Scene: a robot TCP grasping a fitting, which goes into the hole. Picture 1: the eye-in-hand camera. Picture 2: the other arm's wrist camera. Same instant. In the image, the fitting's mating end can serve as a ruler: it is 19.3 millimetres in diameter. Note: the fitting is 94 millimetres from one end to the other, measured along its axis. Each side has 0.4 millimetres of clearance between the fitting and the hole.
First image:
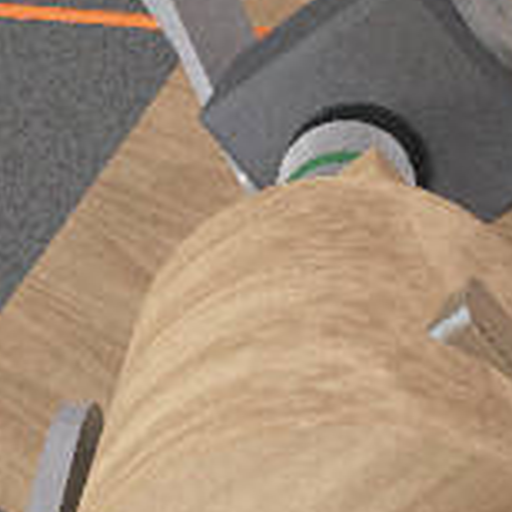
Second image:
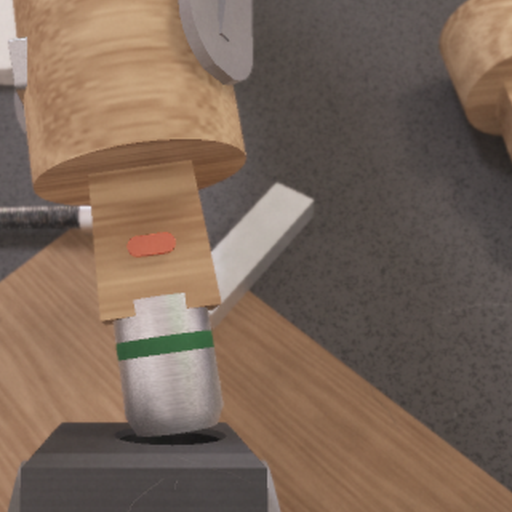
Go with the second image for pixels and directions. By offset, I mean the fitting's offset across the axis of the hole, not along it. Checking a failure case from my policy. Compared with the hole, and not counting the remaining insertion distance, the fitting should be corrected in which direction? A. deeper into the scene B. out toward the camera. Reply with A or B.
A

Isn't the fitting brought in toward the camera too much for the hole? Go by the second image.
Yes

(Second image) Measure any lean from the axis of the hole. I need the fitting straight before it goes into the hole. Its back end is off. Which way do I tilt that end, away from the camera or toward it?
Toward the camera.

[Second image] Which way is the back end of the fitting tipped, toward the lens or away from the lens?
Away from the lens

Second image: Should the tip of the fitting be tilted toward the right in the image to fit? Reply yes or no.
no

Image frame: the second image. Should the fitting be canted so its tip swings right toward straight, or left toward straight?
Left

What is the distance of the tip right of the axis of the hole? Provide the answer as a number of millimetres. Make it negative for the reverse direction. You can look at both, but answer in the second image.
1.4

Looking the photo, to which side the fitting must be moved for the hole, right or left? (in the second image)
Left
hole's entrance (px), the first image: (360, 172)
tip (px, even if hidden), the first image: (346, 175)
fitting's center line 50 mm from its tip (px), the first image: (343, 369)
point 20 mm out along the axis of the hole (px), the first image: (339, 242)
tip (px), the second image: (177, 428)
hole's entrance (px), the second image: (169, 434)
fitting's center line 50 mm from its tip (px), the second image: (141, 183)
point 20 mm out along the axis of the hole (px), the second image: (169, 331)
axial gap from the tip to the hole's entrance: 1.3 mm
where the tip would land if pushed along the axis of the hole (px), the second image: (177, 435)
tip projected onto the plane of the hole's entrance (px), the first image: (347, 171)
